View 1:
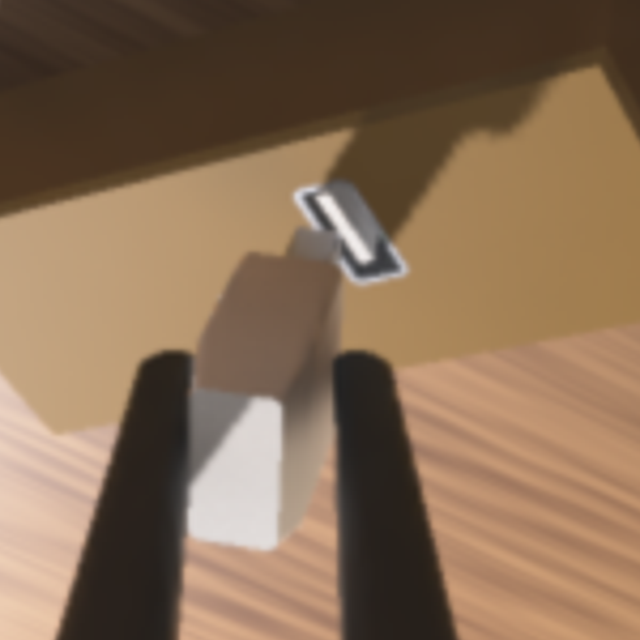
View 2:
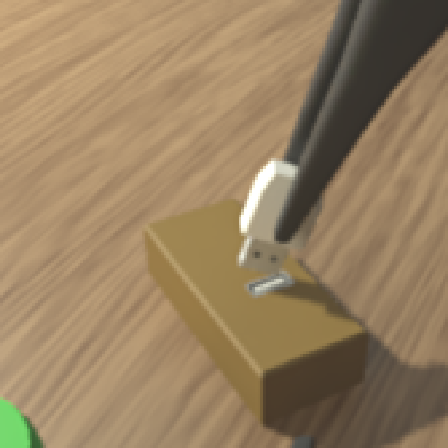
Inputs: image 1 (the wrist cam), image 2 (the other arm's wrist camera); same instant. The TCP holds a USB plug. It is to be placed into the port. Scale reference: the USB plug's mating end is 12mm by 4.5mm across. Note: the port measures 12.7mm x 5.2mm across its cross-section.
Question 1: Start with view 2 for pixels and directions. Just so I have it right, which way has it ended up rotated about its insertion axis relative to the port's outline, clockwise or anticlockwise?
Clockwise
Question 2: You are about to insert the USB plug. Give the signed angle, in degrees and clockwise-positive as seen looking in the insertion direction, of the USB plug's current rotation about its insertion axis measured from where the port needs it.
+26°
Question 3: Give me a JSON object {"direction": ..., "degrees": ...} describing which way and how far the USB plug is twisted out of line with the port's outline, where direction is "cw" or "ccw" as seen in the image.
{"direction": "cw", "degrees": 26}
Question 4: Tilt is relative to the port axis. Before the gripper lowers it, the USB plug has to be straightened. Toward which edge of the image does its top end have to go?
Left
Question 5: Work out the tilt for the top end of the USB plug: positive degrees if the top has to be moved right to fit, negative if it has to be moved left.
-19°
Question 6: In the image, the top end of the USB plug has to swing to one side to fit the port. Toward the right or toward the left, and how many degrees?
Toward the left, 19°
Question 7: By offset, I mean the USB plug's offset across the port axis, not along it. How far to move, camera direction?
2.7 mm toward the camera.
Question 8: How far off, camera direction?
2.7 mm too far from the camera.
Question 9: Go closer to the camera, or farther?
Closer.
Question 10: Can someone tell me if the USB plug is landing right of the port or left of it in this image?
It's landing left of it.
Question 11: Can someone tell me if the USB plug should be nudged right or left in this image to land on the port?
It should be nudged right.
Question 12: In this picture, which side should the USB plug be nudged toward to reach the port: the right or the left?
It should be nudged toward the right.
